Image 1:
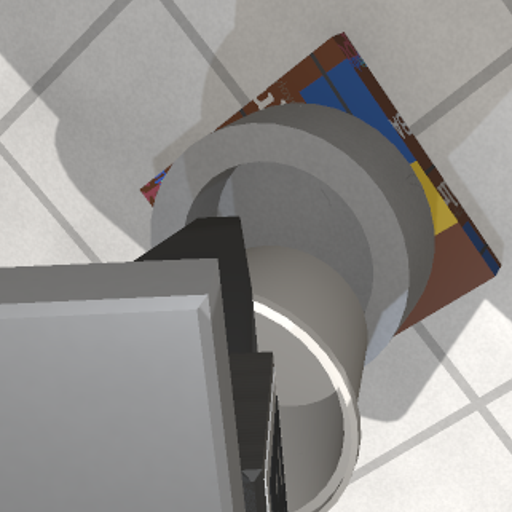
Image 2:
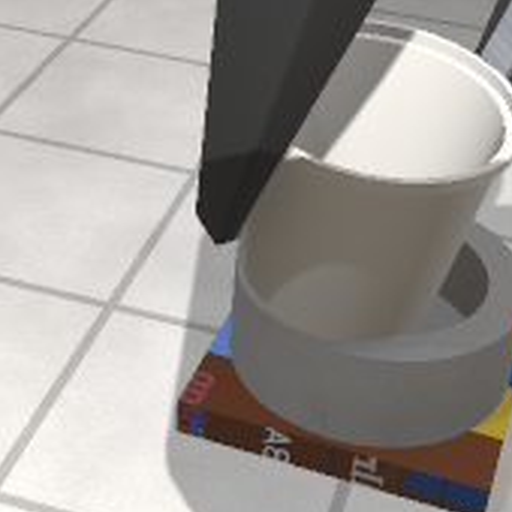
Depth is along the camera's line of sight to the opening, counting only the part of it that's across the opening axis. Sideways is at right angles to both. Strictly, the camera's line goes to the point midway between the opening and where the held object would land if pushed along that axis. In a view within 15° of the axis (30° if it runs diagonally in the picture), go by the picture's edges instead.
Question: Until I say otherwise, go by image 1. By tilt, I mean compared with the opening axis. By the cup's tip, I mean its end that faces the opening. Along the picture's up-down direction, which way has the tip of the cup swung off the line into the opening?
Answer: Upward
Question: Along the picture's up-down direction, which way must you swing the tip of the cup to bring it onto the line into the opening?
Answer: Downward
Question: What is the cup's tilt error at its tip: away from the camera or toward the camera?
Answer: The tip is off by 5° away from the camera.
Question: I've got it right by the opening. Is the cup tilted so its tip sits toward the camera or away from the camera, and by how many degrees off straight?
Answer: Tip away from the camera, 5°
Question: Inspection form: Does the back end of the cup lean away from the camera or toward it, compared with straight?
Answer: The back end leans 5° toward the camera.
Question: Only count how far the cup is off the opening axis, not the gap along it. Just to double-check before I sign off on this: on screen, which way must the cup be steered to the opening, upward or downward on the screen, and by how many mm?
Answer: Upward, 9.1 mm
